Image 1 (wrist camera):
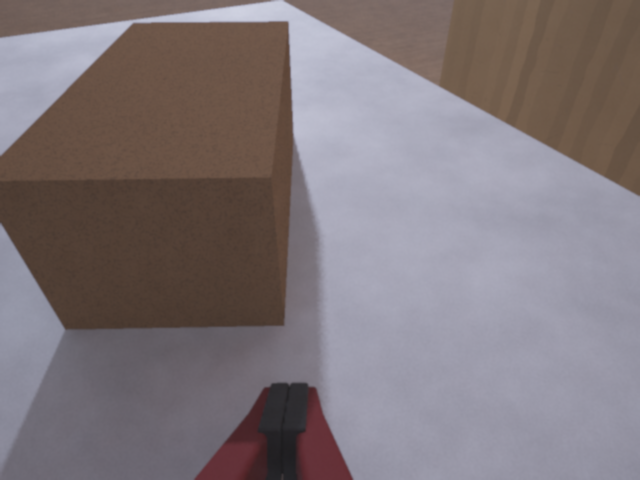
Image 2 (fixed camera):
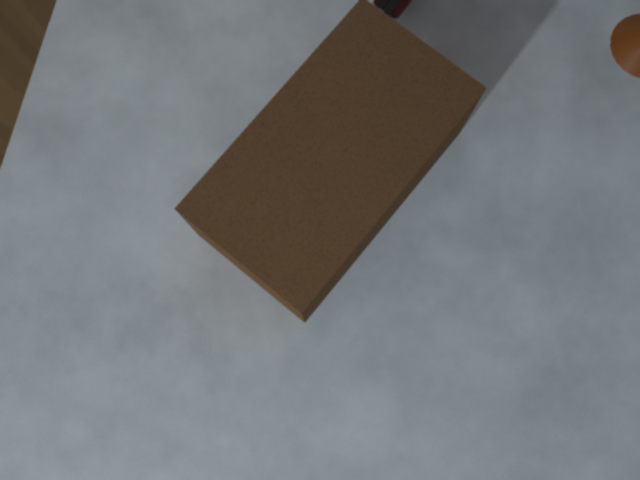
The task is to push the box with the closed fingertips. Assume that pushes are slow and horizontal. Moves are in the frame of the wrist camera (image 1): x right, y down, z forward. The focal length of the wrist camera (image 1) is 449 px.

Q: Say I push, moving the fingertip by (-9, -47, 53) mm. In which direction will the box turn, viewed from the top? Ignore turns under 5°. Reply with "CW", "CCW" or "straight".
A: CCW
